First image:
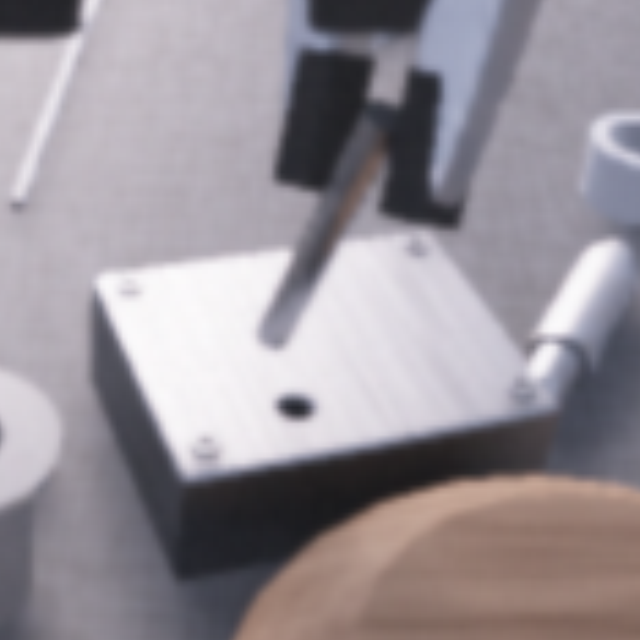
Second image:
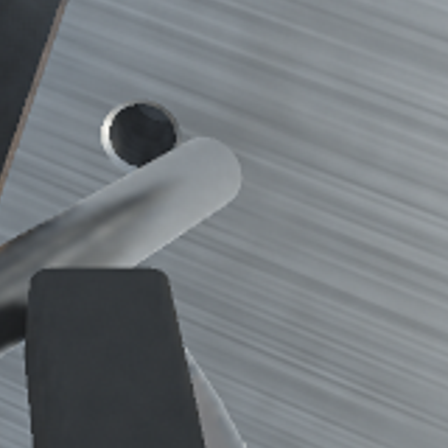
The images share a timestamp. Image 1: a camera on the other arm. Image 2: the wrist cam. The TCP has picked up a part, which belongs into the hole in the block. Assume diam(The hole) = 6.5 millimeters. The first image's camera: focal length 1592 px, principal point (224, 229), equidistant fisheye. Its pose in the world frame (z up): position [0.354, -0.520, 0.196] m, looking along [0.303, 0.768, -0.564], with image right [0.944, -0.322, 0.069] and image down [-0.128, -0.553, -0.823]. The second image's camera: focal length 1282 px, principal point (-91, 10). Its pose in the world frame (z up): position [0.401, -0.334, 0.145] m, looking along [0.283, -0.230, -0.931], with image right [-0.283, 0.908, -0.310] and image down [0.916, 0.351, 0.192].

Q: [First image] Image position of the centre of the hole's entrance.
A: (296, 406)
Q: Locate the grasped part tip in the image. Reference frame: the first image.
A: (272, 335)
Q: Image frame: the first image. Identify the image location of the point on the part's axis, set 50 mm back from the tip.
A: (375, 137)
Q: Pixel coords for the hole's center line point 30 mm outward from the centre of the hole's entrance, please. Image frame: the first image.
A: (314, 259)
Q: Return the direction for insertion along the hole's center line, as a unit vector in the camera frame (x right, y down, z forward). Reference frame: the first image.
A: [-0.07, 0.82, 0.56]
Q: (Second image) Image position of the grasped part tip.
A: (207, 171)
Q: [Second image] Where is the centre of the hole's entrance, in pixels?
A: (141, 137)
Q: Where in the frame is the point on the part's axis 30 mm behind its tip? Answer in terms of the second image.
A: (22, 285)
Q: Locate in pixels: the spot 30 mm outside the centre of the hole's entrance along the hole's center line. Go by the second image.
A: (85, 250)
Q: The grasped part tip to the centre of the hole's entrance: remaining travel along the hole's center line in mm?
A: 10.3 mm
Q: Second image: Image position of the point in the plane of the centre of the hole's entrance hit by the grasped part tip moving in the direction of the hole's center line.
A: (217, 138)
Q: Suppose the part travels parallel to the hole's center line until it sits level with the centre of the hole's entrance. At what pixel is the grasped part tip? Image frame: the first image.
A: (266, 383)
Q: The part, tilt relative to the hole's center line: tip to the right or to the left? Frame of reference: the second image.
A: Right
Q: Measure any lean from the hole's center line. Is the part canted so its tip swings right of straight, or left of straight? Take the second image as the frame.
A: Right
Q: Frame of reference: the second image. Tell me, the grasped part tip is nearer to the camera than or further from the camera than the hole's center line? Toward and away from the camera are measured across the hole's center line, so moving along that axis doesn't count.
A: Nearer
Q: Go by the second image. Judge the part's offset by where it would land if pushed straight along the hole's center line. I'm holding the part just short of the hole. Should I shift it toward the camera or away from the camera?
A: I should shift it away from the camera.
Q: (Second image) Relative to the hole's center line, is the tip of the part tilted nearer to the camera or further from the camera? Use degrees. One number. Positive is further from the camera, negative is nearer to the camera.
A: -7
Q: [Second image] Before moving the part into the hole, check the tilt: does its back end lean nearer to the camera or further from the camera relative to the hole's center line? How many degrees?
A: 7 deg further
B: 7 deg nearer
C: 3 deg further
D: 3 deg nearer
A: A
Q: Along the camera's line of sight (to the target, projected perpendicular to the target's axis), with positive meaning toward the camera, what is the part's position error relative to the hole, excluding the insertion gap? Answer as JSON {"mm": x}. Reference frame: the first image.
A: {"mm": -5.0}
